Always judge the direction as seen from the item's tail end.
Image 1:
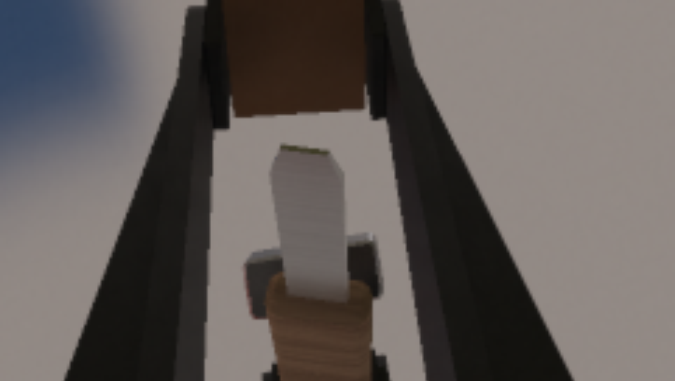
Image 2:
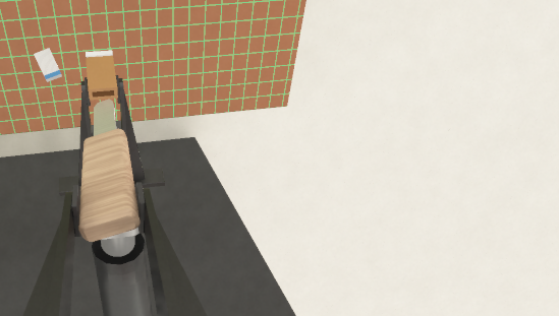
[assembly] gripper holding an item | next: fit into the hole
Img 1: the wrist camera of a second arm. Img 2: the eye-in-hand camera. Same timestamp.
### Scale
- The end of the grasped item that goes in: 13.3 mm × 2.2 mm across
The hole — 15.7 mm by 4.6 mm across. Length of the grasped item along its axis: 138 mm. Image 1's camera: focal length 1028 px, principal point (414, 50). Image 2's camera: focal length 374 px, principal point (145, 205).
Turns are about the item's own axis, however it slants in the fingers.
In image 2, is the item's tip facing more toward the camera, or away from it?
away
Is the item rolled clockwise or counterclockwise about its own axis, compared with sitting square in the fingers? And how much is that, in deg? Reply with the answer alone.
counterclockwise, 17.1 degrees
